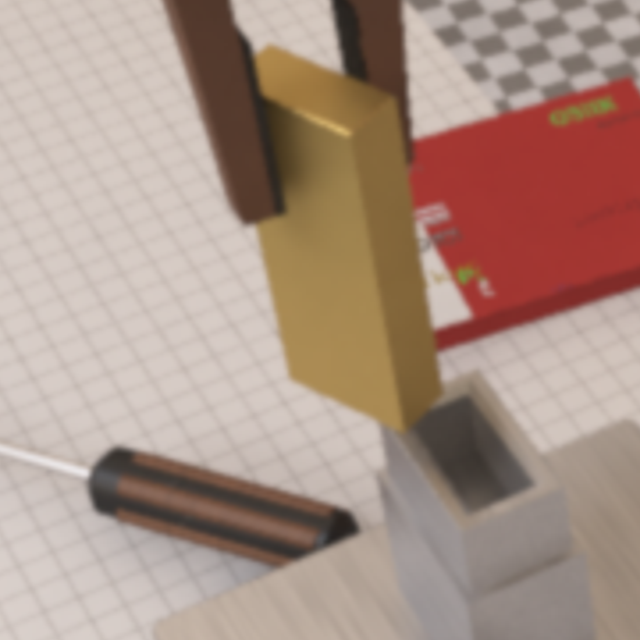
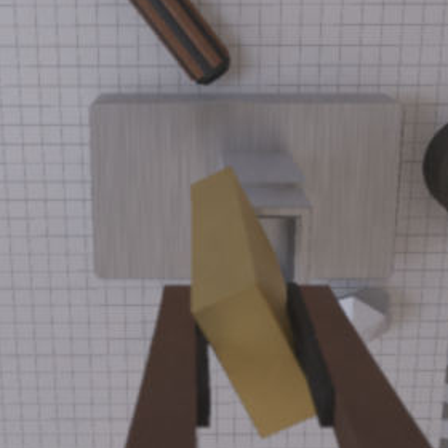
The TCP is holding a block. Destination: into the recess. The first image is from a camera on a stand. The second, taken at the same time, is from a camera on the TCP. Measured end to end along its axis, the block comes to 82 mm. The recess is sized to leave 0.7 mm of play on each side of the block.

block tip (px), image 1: (366, 388)
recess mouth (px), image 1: (469, 446)
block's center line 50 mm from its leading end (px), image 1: (332, 211)
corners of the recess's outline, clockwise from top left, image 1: (404, 414), (467, 387), (535, 480), (471, 508)
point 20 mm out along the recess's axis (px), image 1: (458, 380)
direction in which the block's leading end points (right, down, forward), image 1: [-0.04, 0.69, 0.72]
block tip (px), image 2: (233, 217)
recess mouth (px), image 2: (272, 267)
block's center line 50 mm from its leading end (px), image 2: (246, 289)
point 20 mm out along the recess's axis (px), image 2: (280, 295)
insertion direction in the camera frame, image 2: [0.00, -0.23, 0.97]
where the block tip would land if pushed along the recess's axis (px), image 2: (231, 209)
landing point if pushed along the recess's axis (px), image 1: (371, 414)
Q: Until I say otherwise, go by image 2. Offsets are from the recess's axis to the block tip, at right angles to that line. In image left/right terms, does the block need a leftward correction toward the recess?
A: No
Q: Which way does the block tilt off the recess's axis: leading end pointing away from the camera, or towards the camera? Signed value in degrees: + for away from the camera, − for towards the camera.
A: 0.0
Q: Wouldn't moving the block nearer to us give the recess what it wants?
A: No
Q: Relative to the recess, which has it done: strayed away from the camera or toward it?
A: toward
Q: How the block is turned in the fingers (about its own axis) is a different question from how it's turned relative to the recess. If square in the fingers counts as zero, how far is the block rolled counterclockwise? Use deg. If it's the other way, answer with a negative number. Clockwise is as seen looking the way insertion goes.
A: 26.7
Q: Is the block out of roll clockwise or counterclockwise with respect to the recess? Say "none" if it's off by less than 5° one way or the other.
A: counterclockwise
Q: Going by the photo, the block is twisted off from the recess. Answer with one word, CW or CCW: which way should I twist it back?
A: CW
